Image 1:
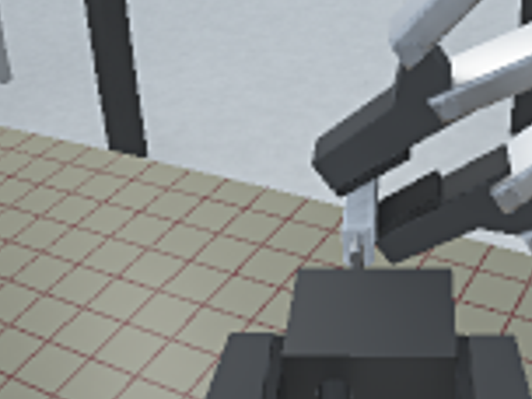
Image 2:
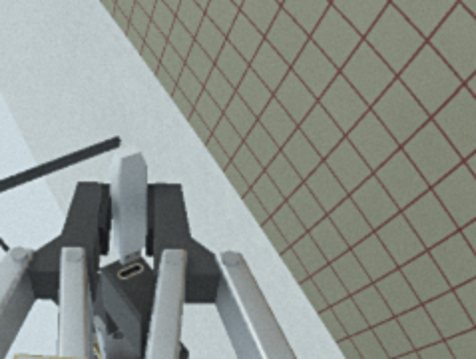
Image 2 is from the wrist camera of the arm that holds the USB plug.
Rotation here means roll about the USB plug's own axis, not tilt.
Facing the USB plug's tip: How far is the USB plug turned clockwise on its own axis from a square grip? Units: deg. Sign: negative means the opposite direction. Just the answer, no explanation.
+31.0
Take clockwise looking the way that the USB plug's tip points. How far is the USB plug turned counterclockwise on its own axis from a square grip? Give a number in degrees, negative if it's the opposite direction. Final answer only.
+31.0
